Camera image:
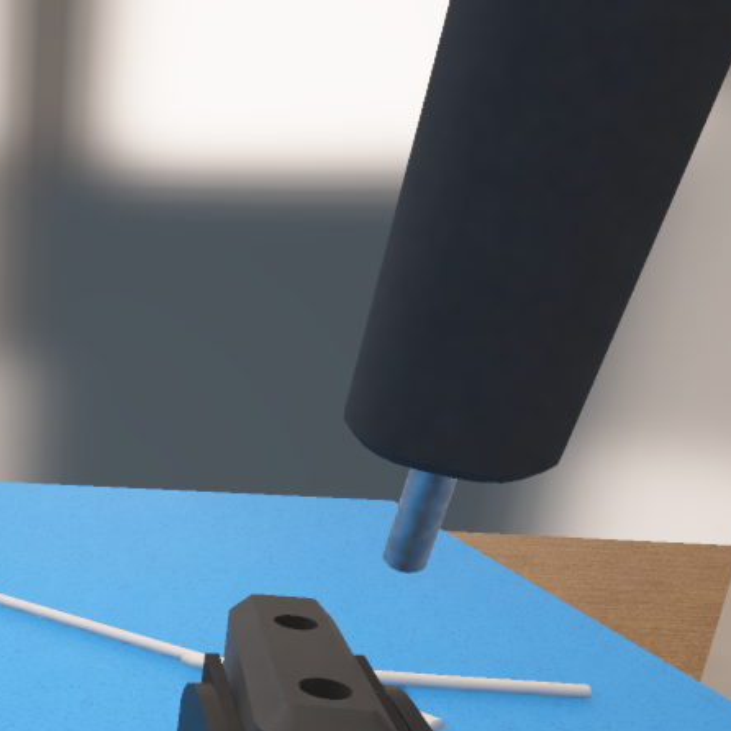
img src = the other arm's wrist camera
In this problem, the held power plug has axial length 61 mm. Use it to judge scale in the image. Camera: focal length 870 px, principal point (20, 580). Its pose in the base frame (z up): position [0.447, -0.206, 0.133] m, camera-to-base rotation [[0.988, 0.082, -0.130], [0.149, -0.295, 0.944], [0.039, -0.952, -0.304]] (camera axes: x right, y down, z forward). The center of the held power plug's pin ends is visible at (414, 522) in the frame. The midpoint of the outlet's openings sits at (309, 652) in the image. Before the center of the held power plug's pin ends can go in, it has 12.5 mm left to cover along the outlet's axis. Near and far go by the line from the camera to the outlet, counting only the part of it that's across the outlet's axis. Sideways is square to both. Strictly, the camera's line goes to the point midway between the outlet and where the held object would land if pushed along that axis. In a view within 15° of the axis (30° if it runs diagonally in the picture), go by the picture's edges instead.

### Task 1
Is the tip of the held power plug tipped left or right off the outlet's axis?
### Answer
left

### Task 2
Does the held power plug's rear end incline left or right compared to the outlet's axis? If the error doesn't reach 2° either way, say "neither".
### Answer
right

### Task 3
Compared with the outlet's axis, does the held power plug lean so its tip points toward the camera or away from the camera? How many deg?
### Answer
away, 17.5°

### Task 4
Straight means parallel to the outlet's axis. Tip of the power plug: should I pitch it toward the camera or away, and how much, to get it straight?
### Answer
Toward, 17.5°

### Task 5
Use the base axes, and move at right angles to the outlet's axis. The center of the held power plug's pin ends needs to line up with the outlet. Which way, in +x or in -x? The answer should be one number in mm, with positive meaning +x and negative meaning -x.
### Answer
-11.9

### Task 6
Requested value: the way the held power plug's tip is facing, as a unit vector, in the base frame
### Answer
[-0.03, 0.32, -0.95]

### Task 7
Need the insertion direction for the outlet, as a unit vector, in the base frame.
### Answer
[0.01, 0.00, -1.00]

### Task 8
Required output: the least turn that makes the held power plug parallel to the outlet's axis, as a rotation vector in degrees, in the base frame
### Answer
[-18, -2, 0]

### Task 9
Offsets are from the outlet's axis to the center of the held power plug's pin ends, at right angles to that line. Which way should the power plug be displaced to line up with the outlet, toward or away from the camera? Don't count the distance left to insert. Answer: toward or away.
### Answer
toward

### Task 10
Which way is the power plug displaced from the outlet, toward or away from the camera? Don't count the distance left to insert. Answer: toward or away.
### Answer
away

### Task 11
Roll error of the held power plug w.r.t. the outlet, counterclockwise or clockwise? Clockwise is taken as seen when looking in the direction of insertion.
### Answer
clockwise

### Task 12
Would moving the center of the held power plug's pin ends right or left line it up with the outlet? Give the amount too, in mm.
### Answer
left, 8.6 mm

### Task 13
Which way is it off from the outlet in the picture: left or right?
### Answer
Right
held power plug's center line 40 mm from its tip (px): (546, 131)
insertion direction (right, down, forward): [-0.03, 0.95, 0.30]
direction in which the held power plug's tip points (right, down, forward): [-0.02, 0.81, 0.59]
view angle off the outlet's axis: 69.6°
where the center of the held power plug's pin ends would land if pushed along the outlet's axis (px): (396, 625)
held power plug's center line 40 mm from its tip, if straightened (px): (483, 132)
